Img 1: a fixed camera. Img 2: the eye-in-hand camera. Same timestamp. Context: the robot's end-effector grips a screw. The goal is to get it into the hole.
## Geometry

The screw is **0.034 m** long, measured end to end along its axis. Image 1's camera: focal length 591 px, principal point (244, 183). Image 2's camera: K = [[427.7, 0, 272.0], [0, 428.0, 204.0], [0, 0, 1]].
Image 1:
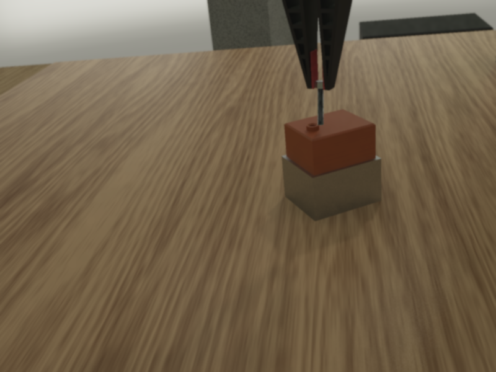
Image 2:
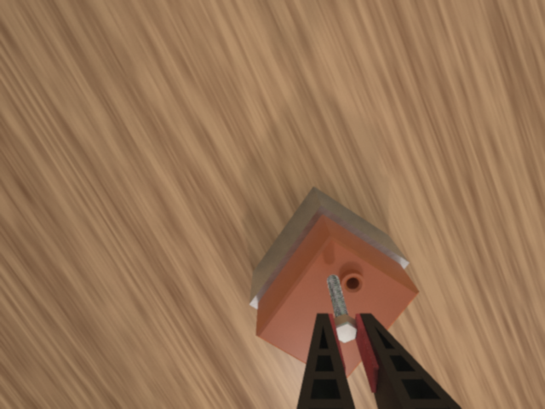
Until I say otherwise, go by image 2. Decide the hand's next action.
Tilt the screw's rear end 5 degrees nearer to the camera, pivoting on its leading end. Shift the screw 7.3 mm to the right and 6.5 mm further from the camera. Then slide it straight in.
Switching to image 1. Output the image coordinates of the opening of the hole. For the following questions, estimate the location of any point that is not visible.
(312, 124)
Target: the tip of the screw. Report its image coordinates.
(320, 124)
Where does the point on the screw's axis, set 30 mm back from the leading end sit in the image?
(320, 86)
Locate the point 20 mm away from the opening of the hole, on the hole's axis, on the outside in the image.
(311, 100)
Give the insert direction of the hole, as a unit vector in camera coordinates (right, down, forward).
[0.10, 0.90, 0.42]
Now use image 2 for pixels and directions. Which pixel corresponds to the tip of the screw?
(332, 279)
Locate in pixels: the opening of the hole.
(353, 284)
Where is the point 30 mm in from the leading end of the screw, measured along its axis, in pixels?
(343, 325)
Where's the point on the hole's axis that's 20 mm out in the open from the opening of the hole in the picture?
(362, 308)
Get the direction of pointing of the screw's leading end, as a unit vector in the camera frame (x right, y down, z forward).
[0.00, -0.37, 0.93]
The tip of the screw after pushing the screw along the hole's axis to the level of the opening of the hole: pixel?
(331, 276)
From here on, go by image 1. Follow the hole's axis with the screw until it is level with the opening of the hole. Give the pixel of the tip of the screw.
(320, 127)
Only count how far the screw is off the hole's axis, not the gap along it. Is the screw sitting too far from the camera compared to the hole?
No
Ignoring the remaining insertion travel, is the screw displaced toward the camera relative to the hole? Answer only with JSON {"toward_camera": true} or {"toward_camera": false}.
{"toward_camera": true}
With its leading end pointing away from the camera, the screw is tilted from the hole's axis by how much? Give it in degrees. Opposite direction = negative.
-5
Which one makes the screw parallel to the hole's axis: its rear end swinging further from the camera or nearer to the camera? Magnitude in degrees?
Nearer, 5 degrees
